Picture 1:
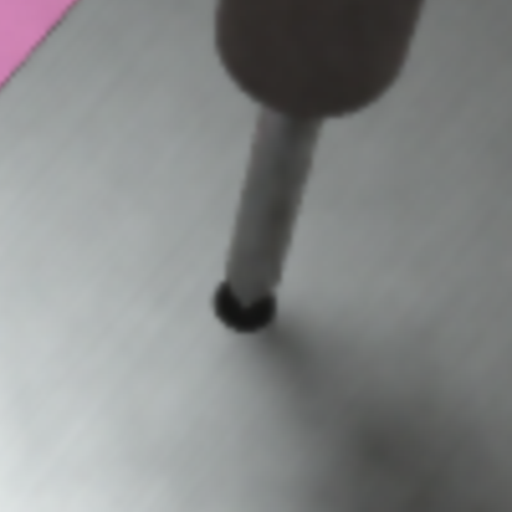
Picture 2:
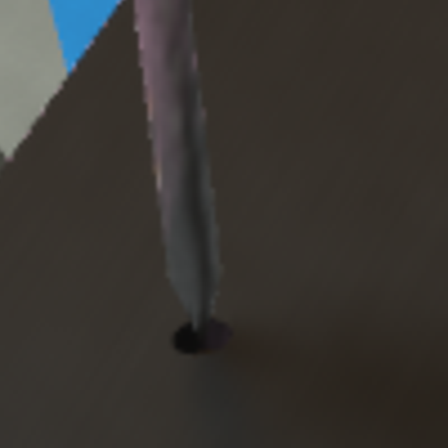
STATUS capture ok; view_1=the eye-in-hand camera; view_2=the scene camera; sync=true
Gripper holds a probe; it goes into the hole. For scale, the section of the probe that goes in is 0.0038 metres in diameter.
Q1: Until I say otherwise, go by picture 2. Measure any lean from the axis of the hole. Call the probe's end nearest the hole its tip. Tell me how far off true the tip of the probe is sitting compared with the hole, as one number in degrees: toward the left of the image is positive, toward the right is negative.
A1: 2°
